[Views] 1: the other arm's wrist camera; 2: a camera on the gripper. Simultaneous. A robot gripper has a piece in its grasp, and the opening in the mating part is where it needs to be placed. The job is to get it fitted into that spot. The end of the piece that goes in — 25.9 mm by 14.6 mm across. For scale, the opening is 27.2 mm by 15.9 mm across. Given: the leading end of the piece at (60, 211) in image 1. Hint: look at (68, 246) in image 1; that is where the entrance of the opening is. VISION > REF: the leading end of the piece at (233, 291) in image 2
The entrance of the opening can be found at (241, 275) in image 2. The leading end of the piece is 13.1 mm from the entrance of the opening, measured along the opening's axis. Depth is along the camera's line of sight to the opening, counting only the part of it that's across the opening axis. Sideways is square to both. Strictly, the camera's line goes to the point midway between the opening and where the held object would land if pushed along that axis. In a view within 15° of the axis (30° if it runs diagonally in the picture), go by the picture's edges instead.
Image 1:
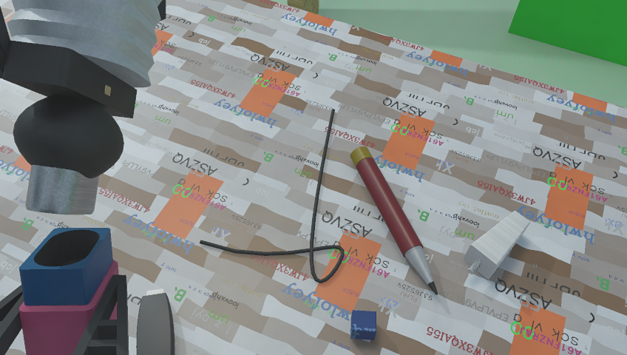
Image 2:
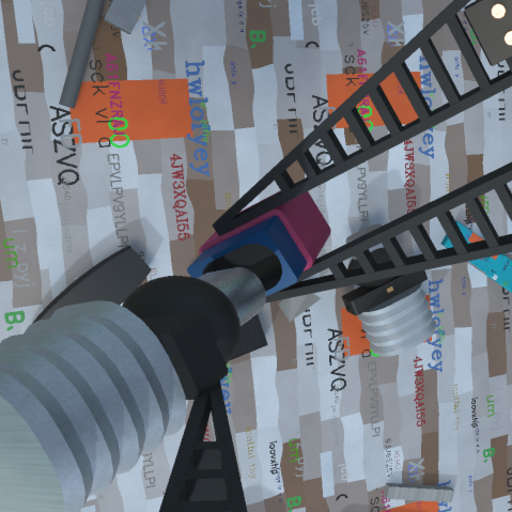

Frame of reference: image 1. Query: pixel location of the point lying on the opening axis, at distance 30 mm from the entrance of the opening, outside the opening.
(57, 156)

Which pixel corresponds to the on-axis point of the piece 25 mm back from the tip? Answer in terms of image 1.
(73, 131)

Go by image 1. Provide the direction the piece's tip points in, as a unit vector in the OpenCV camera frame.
[-0.13, 0.99, -0.05]

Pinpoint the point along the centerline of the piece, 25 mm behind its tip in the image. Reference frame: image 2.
(172, 332)

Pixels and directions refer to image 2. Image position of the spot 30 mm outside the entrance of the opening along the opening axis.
(205, 322)

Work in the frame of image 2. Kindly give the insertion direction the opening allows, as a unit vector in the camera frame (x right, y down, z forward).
[0.15, -0.41, 0.90]

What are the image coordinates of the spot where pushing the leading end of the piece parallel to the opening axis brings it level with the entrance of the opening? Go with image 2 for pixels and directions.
(248, 272)

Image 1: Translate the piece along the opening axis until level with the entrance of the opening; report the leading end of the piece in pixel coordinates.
(65, 250)

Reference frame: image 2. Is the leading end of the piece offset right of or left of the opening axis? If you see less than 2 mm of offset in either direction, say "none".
none

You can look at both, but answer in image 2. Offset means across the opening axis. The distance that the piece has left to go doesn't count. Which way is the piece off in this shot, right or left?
It's off to the right.

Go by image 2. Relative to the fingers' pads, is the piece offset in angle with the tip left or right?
right

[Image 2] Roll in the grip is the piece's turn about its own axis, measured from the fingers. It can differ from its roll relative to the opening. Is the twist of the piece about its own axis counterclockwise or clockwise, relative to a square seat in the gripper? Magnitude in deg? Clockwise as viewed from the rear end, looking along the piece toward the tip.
25° counterclockwise

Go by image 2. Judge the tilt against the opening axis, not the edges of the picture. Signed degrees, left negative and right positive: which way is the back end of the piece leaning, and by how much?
-15°

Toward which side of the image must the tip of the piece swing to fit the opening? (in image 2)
Left

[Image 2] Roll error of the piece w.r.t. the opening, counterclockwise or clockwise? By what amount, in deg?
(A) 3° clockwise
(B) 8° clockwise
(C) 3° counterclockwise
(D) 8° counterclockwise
B

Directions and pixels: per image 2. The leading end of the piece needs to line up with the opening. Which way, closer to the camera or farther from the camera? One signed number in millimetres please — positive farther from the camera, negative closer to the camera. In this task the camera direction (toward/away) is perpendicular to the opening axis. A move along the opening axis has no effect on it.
2

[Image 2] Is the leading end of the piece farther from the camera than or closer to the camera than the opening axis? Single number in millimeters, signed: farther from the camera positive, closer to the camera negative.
-2

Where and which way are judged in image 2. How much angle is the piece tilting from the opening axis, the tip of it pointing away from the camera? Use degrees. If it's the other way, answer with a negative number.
-16
